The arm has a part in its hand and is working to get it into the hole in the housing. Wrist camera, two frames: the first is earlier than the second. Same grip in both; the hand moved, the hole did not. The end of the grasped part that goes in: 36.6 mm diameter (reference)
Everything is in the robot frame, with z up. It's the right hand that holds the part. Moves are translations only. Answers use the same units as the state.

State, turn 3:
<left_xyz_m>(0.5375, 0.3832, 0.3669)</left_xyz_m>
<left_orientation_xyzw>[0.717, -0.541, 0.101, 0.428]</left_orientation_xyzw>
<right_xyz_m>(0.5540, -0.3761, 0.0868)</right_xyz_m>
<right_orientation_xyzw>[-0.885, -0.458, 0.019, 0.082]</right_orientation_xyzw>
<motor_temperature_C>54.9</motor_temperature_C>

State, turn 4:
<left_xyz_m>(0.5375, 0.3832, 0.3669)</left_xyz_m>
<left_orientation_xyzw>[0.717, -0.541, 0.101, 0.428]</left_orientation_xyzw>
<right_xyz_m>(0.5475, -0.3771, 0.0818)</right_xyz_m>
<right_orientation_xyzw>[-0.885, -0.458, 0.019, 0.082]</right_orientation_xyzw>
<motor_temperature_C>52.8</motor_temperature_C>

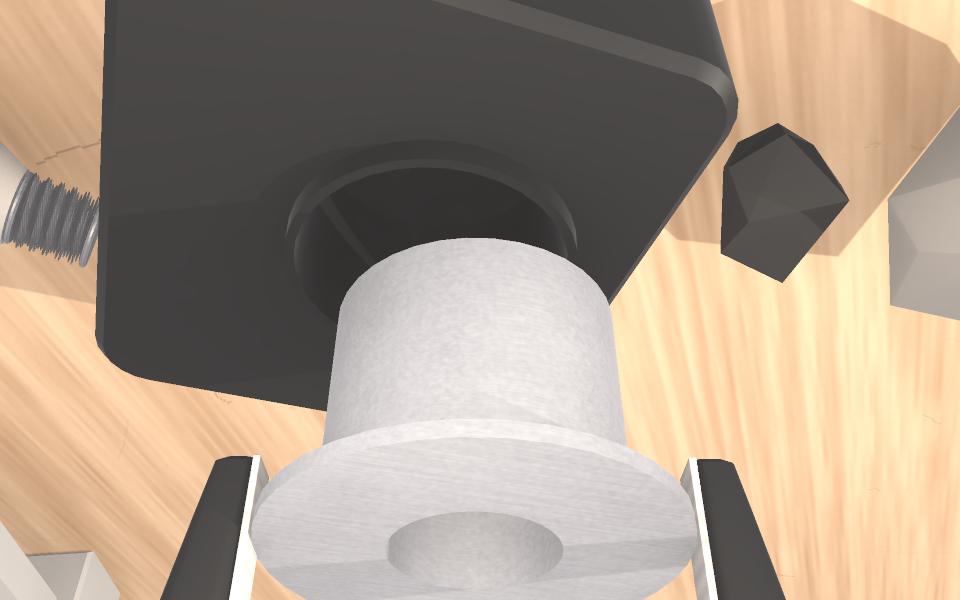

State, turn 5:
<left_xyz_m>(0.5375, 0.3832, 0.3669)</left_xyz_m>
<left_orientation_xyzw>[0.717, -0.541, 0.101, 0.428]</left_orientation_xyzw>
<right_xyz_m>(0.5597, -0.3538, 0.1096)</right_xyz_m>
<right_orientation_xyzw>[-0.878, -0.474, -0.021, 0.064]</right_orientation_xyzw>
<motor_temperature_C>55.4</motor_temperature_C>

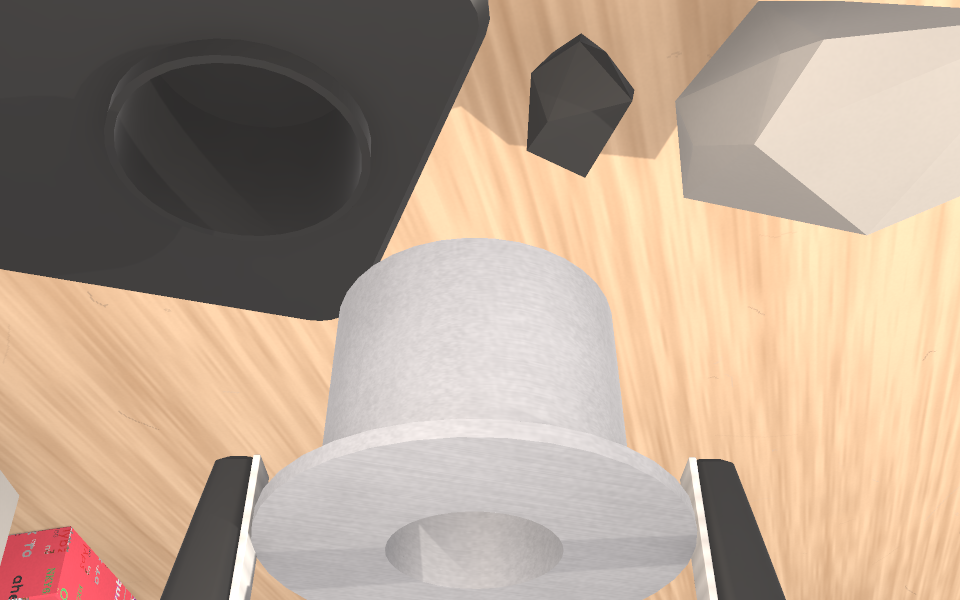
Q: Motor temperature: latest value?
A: 55.4 C
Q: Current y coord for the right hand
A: -0.3538 m
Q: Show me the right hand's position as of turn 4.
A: (0.5475, -0.3771, 0.0818)
